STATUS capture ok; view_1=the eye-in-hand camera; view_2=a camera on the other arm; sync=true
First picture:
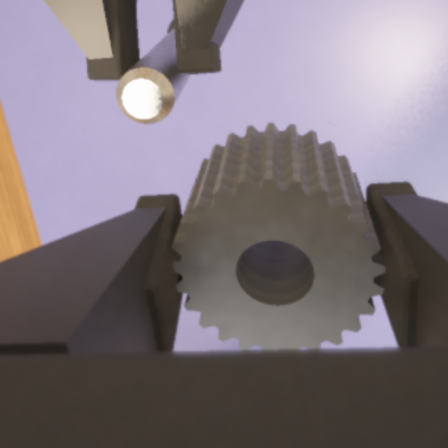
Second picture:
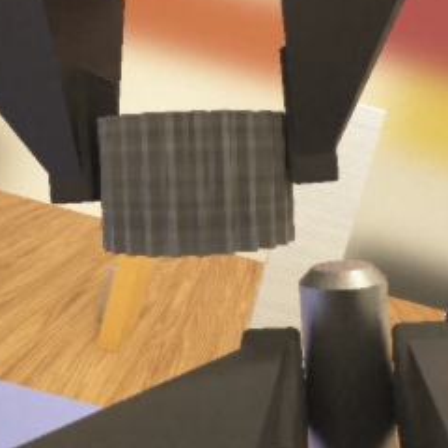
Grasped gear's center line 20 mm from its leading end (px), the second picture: [196, 127]
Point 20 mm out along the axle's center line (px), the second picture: [331, 117]
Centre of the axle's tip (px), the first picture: [142, 99]
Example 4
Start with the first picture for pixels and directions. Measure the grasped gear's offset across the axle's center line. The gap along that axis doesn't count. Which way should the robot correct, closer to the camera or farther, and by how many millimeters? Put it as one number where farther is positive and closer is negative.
-13.2 mm
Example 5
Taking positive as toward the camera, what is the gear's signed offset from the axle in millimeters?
-13.2 mm
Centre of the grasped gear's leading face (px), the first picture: [275, 198]
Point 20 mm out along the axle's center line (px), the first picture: [110, 140]
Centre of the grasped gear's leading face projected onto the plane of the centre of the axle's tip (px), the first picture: [275, 196]
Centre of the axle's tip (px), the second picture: [341, 265]
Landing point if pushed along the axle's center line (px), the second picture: [201, 248]
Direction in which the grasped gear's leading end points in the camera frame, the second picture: [0.04, 1.00, 0.03]
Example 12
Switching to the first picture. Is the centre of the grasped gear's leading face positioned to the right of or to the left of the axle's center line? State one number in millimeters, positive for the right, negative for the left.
30.2
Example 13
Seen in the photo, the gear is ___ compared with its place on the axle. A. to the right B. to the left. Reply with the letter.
A
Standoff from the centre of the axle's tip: 1.1 mm
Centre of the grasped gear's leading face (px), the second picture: [200, 242]
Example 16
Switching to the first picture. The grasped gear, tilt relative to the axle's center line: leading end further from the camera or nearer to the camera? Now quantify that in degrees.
Nearer, 1 deg
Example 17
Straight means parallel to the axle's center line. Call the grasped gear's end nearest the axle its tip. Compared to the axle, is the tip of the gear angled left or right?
Right.
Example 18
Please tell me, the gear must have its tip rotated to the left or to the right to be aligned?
To the left.
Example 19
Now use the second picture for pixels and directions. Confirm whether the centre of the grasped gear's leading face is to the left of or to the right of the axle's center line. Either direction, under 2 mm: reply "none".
Left
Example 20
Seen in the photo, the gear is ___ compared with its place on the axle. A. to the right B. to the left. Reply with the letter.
B
